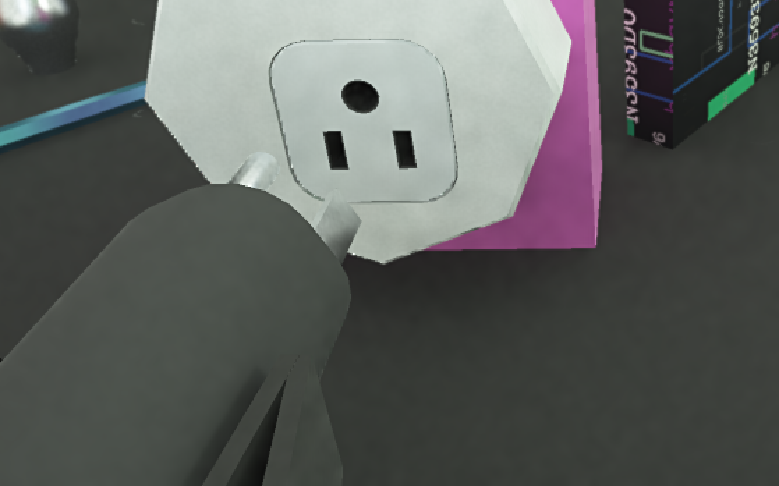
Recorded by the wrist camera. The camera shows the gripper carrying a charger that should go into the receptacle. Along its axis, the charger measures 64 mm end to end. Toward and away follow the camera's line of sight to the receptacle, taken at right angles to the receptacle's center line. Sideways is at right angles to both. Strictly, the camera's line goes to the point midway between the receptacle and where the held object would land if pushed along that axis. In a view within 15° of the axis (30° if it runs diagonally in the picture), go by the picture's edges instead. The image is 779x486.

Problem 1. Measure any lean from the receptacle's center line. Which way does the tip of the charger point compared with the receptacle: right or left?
Left
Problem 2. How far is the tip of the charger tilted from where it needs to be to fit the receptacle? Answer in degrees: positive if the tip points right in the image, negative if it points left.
-1.6°
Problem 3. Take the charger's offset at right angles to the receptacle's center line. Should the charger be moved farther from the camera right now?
Yes
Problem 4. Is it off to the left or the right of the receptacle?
left
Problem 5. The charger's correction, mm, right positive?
4.0 mm
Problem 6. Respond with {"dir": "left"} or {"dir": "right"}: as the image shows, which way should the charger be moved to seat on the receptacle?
{"dir": "right"}
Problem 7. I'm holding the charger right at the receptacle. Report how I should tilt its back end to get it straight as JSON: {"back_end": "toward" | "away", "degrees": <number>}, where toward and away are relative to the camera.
{"back_end": "away", "degrees": 1.6}
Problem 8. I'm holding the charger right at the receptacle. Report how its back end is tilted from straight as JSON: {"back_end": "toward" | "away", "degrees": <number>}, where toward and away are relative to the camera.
{"back_end": "toward", "degrees": 1.6}
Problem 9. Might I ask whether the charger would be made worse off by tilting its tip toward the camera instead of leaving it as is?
No
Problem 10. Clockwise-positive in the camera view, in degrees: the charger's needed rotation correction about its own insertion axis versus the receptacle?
24.3°
